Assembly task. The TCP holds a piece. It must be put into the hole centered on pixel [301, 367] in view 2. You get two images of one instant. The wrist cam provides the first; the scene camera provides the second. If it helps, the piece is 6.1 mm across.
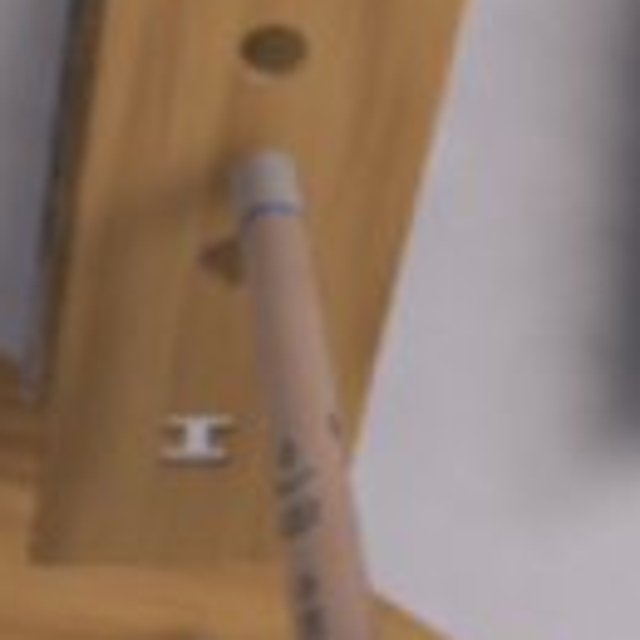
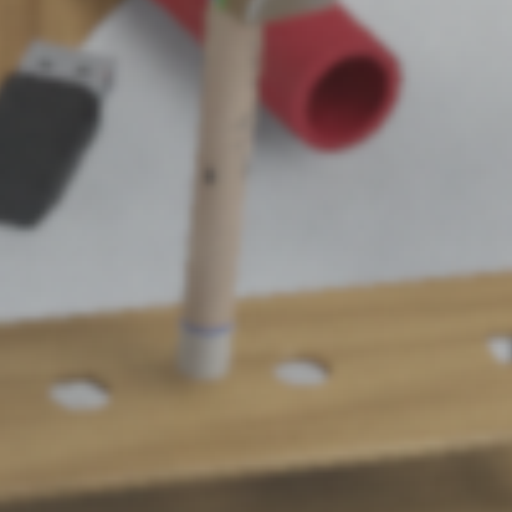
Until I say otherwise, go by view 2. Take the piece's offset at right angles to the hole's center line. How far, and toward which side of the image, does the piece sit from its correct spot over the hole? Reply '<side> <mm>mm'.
left 11.6mm
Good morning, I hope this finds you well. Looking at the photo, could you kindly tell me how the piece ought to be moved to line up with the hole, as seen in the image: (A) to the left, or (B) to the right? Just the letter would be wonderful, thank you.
B
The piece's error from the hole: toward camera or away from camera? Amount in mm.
Toward camera, 5.2 mm.
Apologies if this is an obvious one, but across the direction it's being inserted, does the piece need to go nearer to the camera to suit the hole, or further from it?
further
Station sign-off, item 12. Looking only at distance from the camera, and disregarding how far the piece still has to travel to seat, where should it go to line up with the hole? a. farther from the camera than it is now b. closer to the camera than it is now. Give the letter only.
a
